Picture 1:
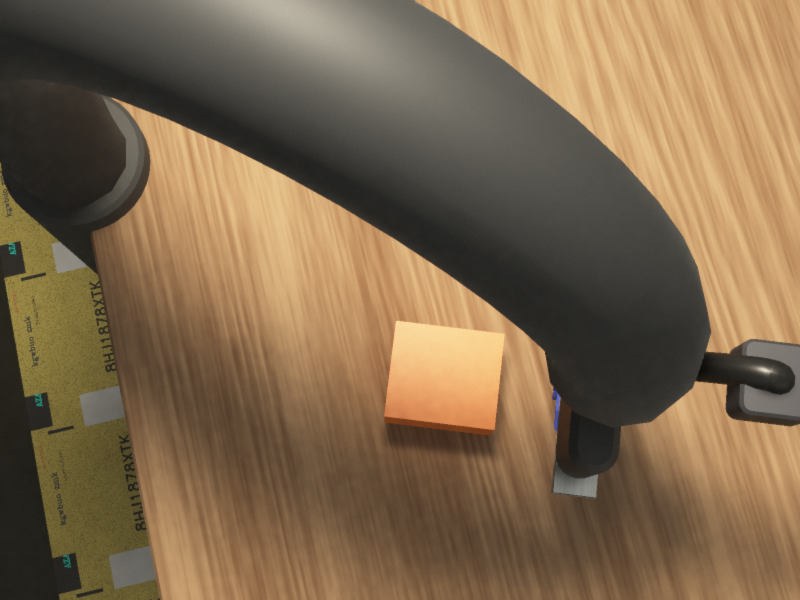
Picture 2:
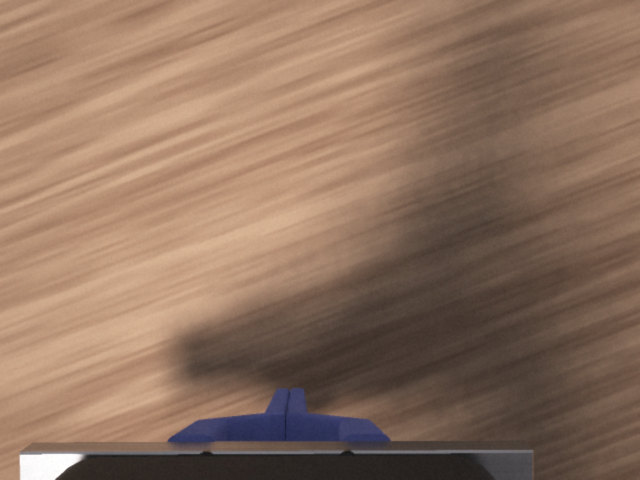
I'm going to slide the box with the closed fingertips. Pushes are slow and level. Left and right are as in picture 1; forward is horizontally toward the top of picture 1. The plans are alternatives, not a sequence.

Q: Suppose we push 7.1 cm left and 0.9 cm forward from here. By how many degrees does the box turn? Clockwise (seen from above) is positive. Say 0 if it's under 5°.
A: 0

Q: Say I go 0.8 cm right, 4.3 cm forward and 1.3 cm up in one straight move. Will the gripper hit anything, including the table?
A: No.

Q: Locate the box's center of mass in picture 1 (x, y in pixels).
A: (443, 378)

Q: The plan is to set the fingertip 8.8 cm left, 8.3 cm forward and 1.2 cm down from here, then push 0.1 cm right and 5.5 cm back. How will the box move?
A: It slides, and turns counterclockwise by about 10° (seen from above).

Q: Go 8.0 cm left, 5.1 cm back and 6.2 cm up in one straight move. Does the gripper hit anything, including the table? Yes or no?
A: No

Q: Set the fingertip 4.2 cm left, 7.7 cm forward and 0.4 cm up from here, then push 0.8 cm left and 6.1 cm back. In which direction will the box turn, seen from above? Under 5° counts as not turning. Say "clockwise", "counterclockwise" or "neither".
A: clockwise

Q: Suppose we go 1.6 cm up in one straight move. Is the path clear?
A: Yes

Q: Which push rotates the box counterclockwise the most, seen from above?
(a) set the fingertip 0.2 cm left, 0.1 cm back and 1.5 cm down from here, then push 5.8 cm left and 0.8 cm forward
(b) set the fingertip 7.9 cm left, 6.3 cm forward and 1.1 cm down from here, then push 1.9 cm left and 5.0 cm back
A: (b)
